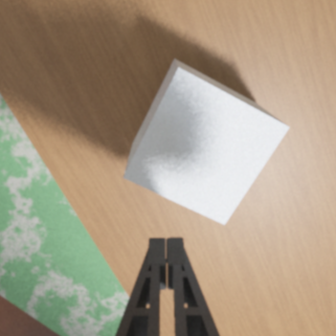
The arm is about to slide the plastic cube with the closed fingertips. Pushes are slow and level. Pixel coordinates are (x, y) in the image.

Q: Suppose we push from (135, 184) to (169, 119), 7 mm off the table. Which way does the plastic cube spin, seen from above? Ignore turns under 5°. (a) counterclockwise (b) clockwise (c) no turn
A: b
